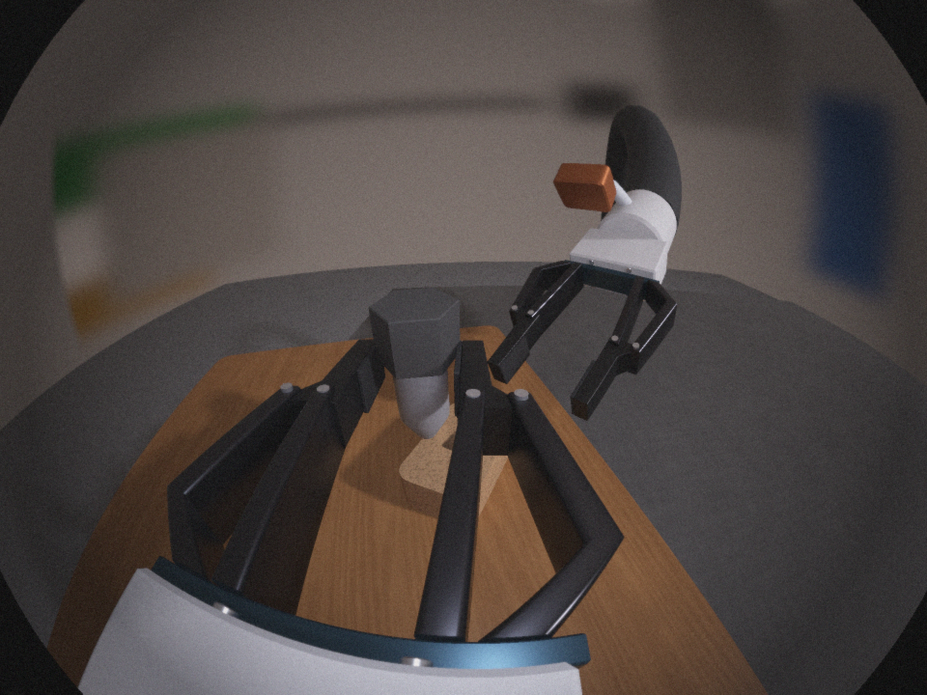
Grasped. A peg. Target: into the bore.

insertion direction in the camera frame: [0.02, 0.91, 0.42]
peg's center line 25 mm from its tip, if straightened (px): [422, 394]
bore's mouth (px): [460, 434]
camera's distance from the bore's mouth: 19.7 cm

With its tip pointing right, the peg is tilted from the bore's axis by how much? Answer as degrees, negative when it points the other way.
-0.6
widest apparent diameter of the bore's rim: 48 px
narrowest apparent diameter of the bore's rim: 31 px
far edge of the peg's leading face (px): [426, 425]
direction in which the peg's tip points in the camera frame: [0.00, 0.85, 0.53]
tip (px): [426, 432]
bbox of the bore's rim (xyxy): [436, 420, 484, 451]
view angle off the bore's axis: 49.6°
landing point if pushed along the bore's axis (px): [429, 449]

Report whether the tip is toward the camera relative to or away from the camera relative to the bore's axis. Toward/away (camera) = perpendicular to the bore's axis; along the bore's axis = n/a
toward

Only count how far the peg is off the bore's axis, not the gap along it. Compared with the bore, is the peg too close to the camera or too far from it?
Too close
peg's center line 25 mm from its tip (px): [422, 398]

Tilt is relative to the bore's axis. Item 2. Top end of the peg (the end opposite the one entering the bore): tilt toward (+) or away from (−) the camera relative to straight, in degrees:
6.8°

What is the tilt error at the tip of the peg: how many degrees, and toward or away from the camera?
6.8° away from the camera
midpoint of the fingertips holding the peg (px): [419, 359]
